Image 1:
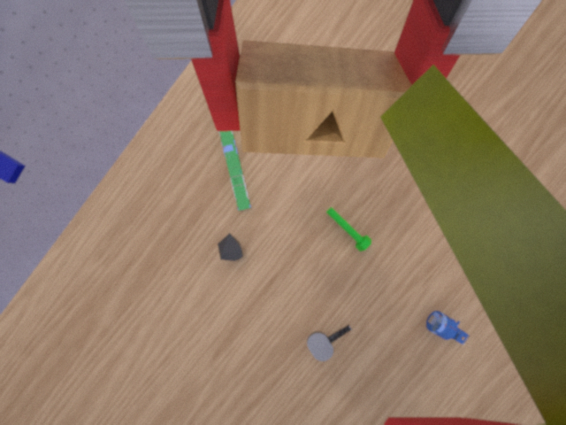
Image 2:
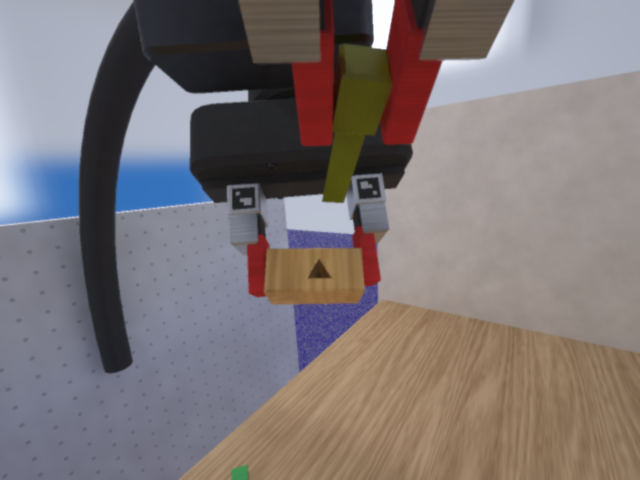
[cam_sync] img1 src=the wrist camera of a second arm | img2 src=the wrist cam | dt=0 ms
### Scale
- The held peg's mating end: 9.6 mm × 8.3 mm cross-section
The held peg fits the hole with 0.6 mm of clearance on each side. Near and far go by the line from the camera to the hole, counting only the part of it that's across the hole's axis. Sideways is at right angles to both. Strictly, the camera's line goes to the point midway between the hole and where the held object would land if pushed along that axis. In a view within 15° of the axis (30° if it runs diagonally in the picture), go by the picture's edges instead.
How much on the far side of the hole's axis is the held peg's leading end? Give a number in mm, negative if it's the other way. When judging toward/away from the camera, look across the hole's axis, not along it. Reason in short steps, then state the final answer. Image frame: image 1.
Image 1: tip at [414, 101], hole at [327, 132]
Image 2: tip at [332, 197], hole at [319, 271]
Let g be the gap along the axis, d the offset away from image 1's camera, and s the offset to the right in image 1
s ≈ 18.0 mm
In image 1 it looks -1.5 mm out along the axis: 0.62 g + 0.77 d - 0.14 s = -1.5
In image 2 it looks 32.3 mm out along the axis: 0.34 g - 0.79 d + 0.5 s = 32.3
Solving: g = 24.9 mm, d = -18.8 mm
Answer: -18.8
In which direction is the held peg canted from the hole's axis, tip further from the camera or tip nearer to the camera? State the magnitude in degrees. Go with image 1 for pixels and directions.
nearer, 2 degrees
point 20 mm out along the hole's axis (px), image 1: [336, 183]
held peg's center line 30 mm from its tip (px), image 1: [539, 278]
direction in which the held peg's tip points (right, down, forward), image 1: [-0.12, -0.82, 0.56]
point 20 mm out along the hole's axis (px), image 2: [319, 255]
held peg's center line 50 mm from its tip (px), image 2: [358, 93]
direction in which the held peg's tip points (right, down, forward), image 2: [-0.12, 0.42, 0.90]
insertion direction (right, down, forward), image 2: [-0.03, 0.41, 0.91]
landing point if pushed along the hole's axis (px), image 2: [330, 225]
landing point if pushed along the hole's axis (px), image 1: [378, 35]
